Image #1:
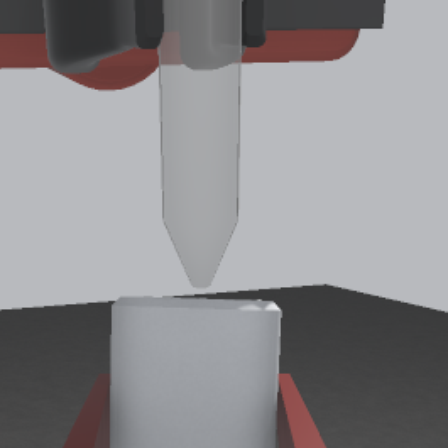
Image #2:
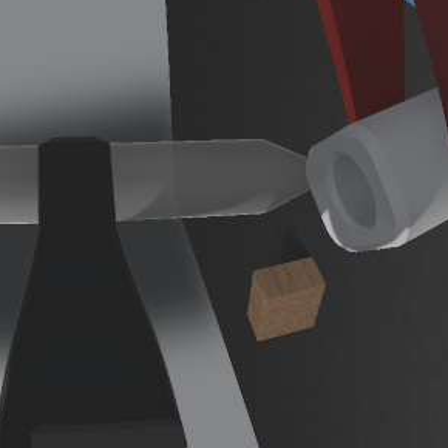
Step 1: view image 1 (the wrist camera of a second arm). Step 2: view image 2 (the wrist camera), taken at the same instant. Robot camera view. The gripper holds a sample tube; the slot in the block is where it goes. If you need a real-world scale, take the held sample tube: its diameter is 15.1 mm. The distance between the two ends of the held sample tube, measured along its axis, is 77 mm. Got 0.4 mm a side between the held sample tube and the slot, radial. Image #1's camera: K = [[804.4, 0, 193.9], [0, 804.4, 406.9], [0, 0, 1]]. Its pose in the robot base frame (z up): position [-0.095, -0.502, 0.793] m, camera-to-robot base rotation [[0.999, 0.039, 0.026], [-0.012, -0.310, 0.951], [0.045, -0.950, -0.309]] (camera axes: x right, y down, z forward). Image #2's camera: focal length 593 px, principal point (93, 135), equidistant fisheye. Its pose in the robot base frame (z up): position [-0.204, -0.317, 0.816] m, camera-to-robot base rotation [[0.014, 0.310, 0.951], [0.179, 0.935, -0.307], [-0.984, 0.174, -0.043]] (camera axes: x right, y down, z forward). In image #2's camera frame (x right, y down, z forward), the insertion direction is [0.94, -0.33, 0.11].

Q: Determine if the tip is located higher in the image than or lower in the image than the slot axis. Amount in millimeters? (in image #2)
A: Higher, 6 mm

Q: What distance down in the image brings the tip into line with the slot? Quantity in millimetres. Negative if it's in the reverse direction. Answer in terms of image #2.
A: 6

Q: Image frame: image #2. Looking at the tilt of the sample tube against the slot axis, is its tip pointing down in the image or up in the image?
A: Down

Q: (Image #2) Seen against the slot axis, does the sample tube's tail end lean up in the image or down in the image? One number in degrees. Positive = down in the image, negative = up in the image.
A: -18

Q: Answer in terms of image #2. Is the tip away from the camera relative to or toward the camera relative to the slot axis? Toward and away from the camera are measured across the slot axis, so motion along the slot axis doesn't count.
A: Away

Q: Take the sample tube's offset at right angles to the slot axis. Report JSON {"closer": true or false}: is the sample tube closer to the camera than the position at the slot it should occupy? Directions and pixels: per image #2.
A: {"closer": false}
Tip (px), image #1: (200, 285)
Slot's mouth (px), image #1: (187, 298)
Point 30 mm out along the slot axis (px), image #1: (192, 153)
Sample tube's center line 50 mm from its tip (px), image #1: (199, 15)
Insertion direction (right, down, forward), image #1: [-0.03, 0.99, 0.14]
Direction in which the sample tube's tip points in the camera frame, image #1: [0.01, 0.90, 0.44]
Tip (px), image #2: (322, 173)
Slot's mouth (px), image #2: (350, 193)
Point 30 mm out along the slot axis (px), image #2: (220, 250)
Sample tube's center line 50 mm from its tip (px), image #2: (80, 183)
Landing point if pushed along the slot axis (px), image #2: (332, 168)
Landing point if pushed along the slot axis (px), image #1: (200, 298)

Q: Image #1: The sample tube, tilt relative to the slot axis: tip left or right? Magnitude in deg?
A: Right, 2°

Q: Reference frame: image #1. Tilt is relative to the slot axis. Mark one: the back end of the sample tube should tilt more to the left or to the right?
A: right
